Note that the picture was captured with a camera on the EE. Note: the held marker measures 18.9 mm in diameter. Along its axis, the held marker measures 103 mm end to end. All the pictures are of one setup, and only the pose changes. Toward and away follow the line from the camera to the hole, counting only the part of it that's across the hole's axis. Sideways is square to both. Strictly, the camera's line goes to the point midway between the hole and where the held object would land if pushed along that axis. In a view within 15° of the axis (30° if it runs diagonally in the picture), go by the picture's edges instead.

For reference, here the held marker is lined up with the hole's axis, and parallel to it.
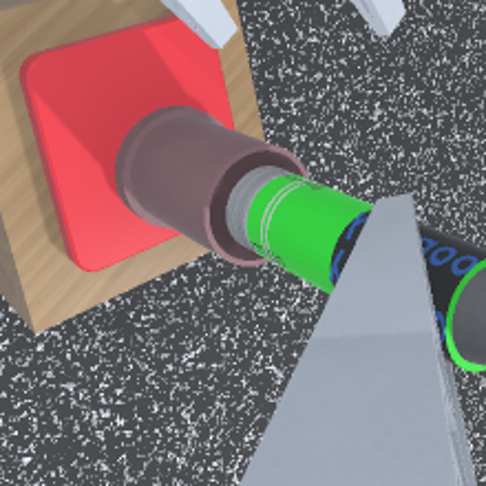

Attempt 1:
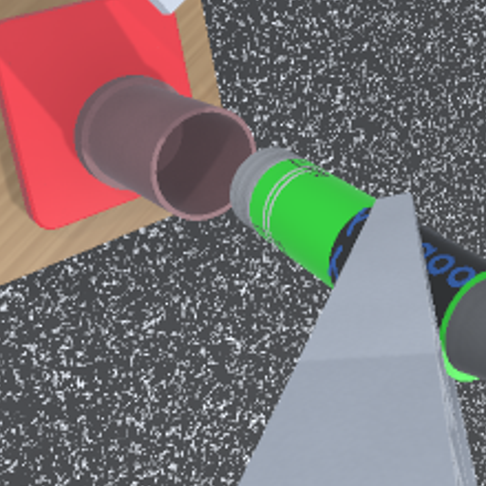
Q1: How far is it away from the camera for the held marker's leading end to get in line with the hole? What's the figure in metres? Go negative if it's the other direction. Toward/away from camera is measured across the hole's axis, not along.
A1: -0.005
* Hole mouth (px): [205, 163]
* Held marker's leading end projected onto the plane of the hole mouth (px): [223, 167]

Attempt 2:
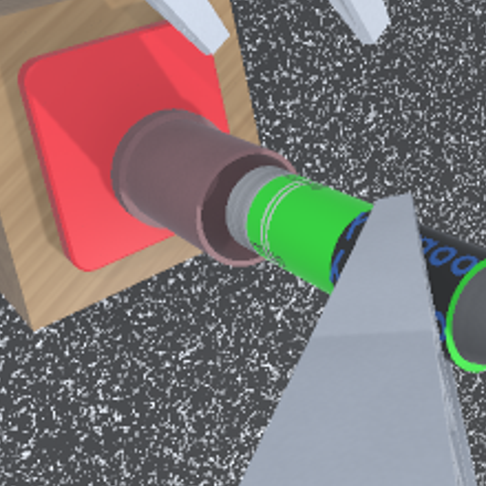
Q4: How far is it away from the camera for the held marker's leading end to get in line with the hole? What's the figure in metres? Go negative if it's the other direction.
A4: 0.002
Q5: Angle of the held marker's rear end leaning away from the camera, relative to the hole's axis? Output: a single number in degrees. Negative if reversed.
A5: 0
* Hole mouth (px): [251, 207]
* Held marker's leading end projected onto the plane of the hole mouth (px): [248, 199]

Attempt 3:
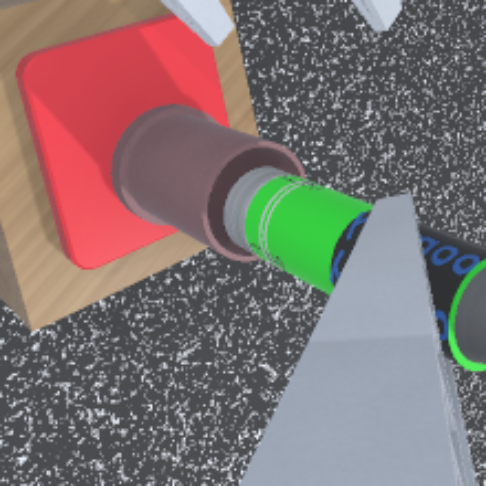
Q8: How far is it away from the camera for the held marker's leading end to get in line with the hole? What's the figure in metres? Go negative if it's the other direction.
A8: 0.001
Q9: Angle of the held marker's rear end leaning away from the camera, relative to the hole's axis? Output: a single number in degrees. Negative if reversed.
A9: 0
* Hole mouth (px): [257, 201]
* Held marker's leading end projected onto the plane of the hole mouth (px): [251, 204]

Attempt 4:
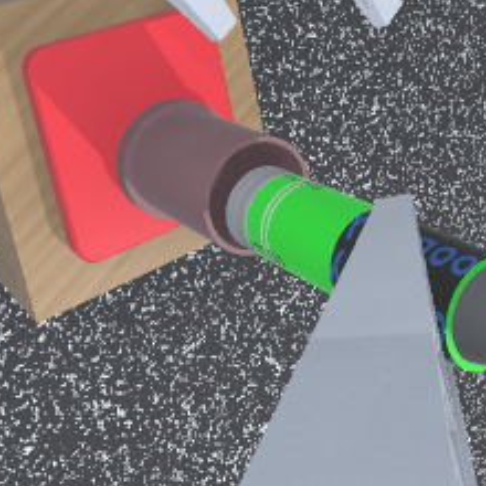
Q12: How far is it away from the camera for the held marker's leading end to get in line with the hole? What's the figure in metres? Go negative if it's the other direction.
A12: 0.001
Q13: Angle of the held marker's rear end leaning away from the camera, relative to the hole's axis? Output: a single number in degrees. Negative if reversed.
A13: 0
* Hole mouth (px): [259, 195]
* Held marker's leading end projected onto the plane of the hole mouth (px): [253, 202]

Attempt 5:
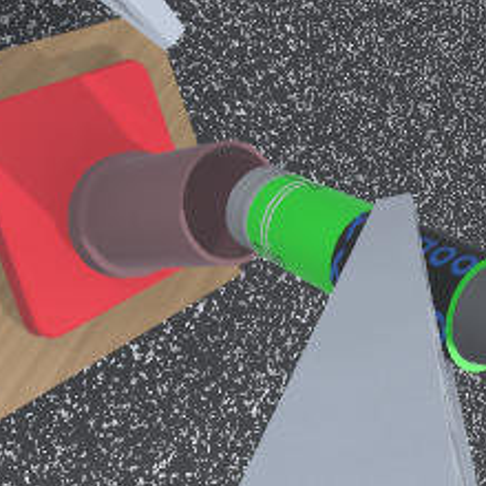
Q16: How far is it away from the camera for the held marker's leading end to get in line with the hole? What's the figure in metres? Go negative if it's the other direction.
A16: -0.006
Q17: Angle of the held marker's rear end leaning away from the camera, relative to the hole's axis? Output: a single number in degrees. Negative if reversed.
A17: -7
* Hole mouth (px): [232, 201]
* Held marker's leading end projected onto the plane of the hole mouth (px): [253, 206]

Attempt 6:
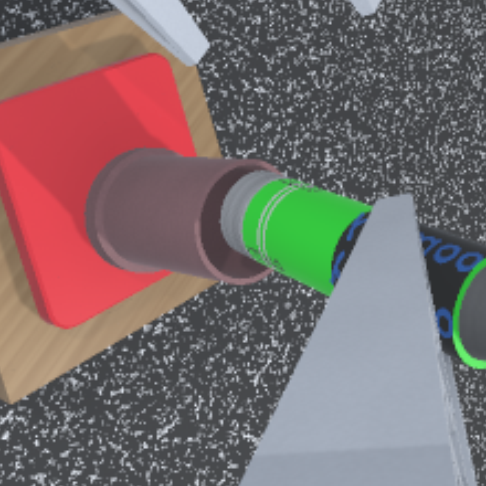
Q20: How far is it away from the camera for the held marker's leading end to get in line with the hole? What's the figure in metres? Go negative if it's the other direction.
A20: 0.000
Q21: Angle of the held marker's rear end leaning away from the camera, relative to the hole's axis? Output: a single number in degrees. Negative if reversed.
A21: -3
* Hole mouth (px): [247, 221]
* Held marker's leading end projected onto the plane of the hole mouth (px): [250, 210]

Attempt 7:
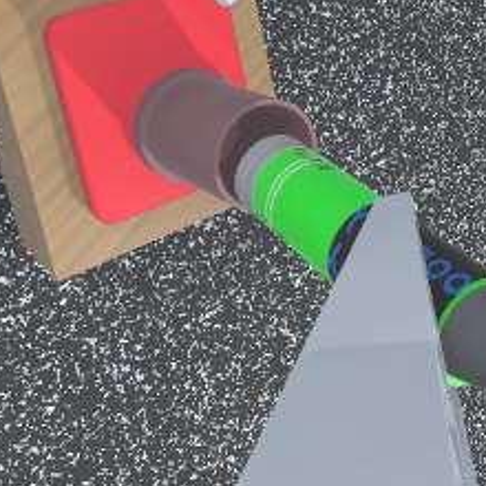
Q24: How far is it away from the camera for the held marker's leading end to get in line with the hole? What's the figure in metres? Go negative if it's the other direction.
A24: 0.003
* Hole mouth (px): [267, 156]
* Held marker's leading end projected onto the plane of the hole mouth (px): [252, 164]
